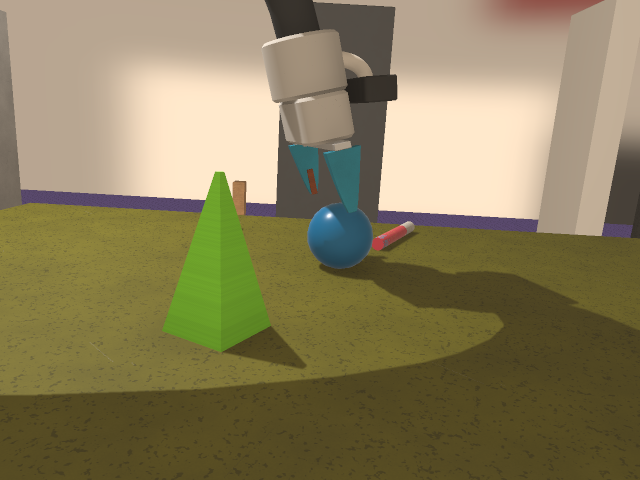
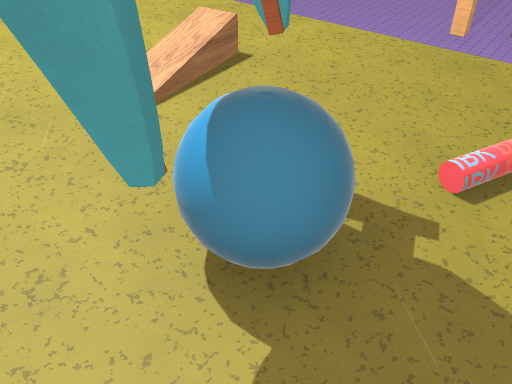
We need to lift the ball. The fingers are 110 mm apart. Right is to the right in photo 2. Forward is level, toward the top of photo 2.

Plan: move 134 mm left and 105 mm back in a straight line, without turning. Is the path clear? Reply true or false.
true
